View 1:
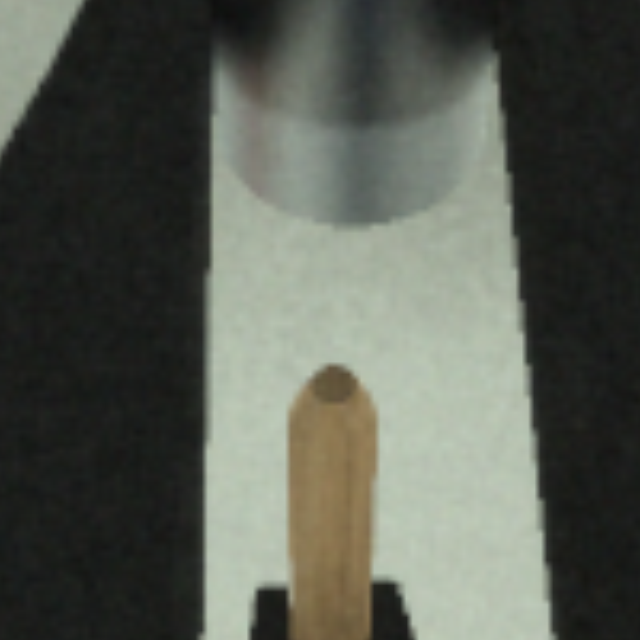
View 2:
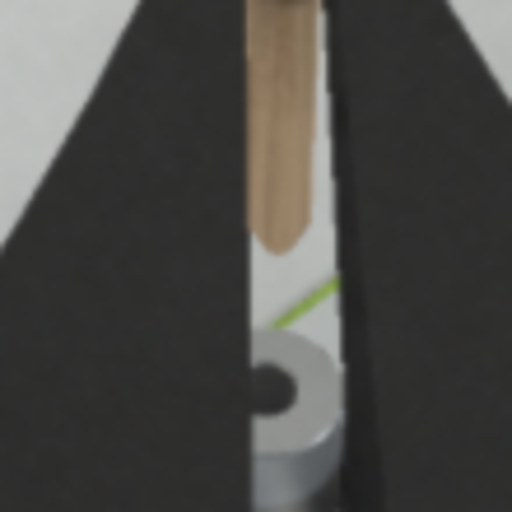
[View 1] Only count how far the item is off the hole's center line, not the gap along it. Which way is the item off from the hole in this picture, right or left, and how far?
Left, 1 mm
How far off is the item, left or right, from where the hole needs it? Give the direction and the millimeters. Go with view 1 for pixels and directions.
1 mm left
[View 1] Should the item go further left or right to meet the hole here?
right
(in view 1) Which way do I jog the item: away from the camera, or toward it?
away
